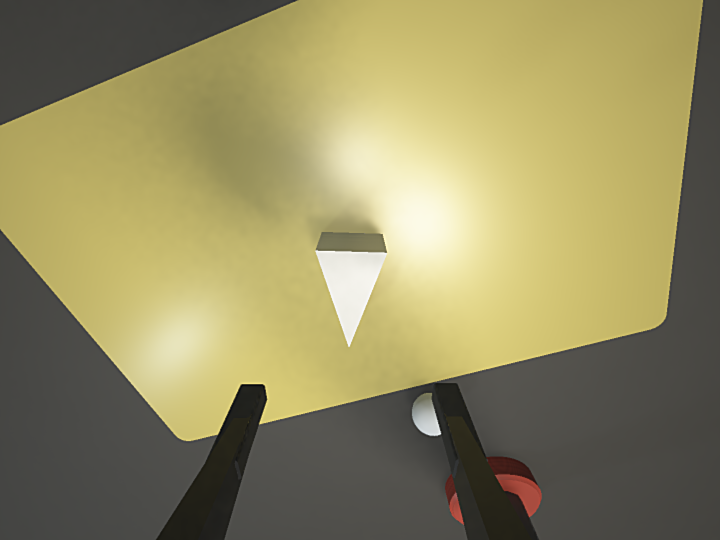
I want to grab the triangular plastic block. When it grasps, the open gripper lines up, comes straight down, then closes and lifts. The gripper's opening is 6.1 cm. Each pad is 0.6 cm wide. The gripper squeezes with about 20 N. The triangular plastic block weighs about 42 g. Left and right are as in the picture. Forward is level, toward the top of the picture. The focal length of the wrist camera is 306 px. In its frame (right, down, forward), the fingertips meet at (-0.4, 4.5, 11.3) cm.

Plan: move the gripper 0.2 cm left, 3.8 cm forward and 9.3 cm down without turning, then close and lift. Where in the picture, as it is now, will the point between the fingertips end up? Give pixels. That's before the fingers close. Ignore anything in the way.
(349, 222)

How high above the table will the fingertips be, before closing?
1.8 cm

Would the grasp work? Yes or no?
No
